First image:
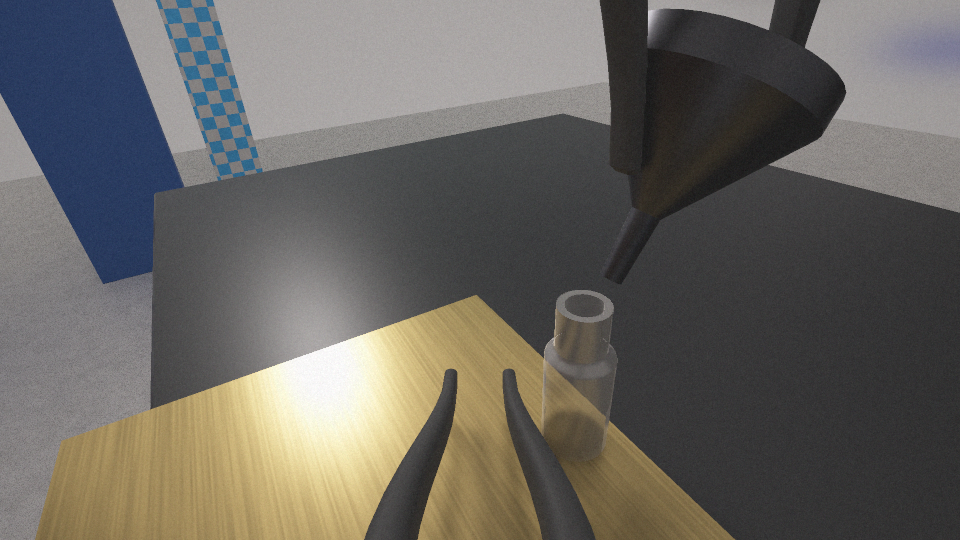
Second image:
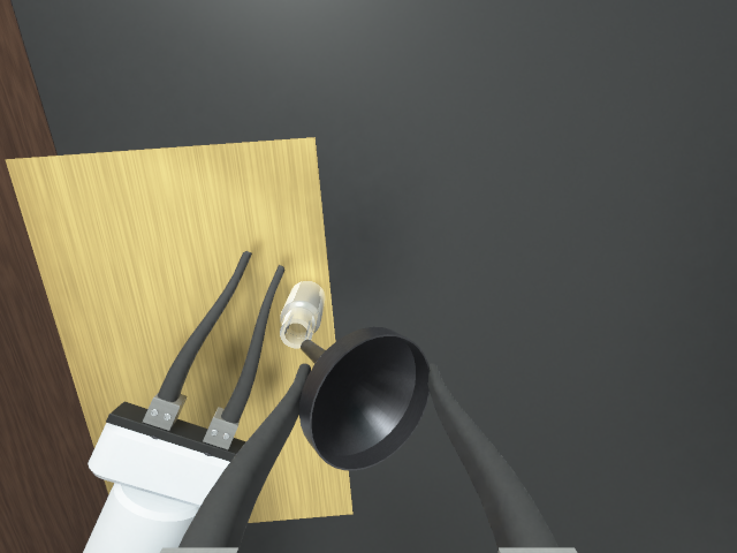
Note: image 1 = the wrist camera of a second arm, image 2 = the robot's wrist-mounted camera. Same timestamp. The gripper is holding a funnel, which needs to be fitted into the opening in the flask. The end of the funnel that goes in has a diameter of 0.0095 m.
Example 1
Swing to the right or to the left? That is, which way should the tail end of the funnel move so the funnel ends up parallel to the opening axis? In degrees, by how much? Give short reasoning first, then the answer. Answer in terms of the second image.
Leading end at [306, 345]
50 mm back along its center line: [351, 383]
If it were straight, that would be at [294, 395]
The difference has a component of 52.2 px to the right
At about 2.17 px/mm, that's 52.2 / 2.17 = 24.1 mm
Its tail end leans asin(24.1 / 50) = 29° that way, so its leading end points to the left
Final answer: left, 29°

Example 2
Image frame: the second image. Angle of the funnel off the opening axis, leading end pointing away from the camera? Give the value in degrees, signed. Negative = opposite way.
+11

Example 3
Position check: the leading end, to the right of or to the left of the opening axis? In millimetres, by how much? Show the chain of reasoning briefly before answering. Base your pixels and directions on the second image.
Leading end at [306, 345], opening at [296, 333]
Gap along the axis ≈ 10.0 mm
Pushed straight in, it lands at [308, 338]
Its miss has a component of 13.2 px to the right
Scale that way ≈ 1.71 px/mm
Offset = 13.2 / 1.71 = 7.7 mm
Final answer: right, 7.7 mm
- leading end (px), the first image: [610, 278]
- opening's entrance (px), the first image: [584, 305]
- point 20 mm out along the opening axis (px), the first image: [589, 253]
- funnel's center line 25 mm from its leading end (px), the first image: [648, 208]
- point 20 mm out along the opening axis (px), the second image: [291, 349]
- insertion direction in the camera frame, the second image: [-0.04, -0.28, 0.96]
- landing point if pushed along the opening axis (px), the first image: [607, 303]

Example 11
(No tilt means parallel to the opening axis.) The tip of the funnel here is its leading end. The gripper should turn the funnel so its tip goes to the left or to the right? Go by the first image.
So the tip goes to the right.

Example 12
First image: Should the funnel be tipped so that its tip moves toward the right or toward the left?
Its tip should move toward the right.
